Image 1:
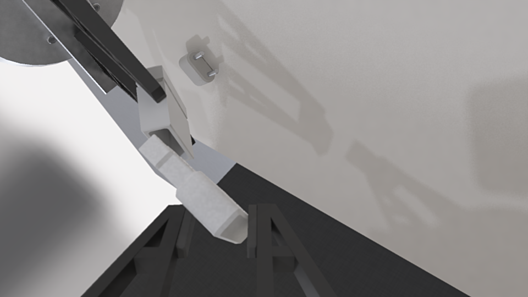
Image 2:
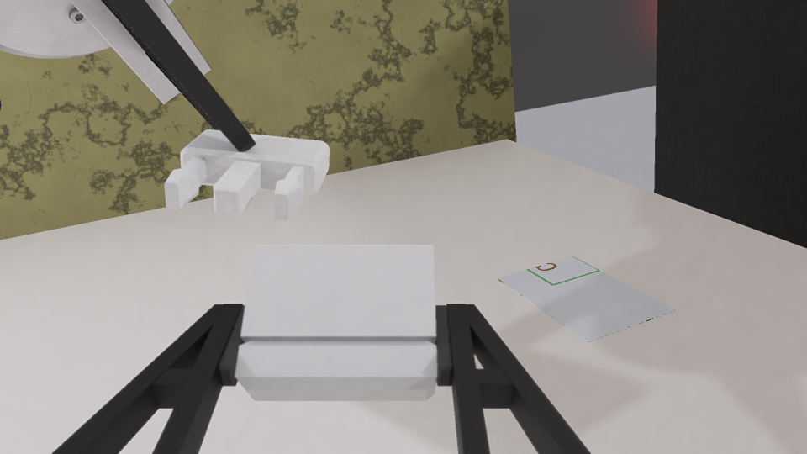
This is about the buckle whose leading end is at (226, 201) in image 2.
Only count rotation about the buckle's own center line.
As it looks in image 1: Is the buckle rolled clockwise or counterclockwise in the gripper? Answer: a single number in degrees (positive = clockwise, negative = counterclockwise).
-10
